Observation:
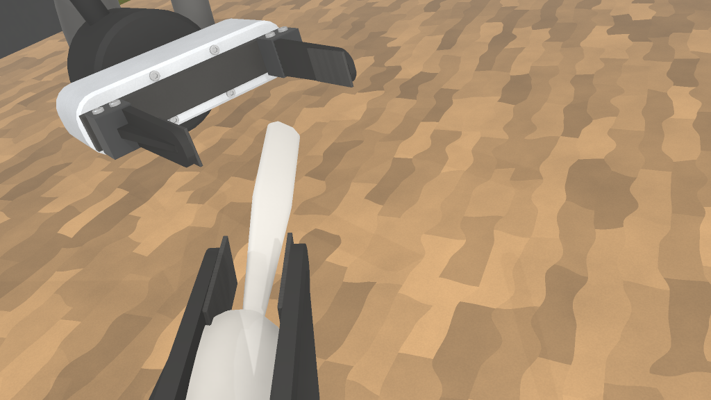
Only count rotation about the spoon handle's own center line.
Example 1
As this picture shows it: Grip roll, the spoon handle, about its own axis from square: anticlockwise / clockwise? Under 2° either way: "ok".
clockwise
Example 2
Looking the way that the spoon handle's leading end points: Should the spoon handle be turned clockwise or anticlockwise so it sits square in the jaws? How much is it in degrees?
30° anticlockwise
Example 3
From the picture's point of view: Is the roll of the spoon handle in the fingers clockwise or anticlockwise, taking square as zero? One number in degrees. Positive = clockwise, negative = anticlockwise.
30
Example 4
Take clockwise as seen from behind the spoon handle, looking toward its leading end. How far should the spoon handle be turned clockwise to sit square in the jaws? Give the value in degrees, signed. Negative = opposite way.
-30
